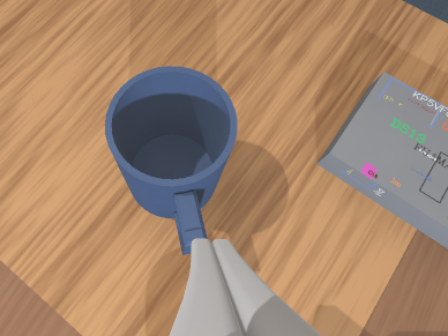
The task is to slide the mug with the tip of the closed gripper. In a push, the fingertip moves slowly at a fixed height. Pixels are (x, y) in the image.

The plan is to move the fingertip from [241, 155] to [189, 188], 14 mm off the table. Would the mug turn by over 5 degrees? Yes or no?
Yes
